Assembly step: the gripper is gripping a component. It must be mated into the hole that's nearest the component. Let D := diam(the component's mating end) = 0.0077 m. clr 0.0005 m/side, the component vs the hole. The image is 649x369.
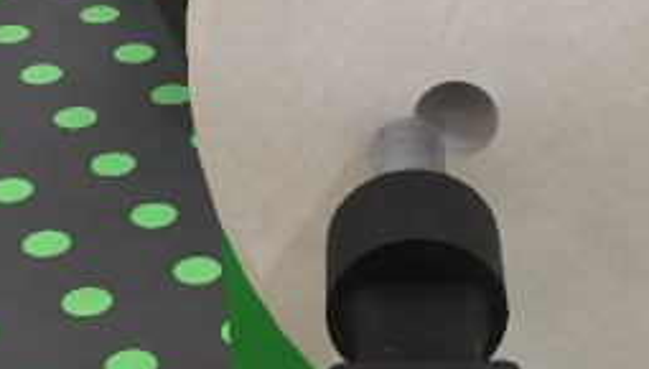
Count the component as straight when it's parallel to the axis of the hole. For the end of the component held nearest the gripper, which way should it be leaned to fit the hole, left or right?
left
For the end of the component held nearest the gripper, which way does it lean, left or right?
right
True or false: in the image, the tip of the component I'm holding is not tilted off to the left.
False
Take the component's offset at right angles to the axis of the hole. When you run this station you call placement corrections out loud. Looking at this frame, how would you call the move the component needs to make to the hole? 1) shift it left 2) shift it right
2
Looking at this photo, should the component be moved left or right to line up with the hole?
It should be moved right.
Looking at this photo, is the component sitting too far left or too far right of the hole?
It's sitting too far left.
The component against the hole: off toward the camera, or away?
away
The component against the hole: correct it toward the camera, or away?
toward the camera
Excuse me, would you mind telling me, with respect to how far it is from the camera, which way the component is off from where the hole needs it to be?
Too far from the camera
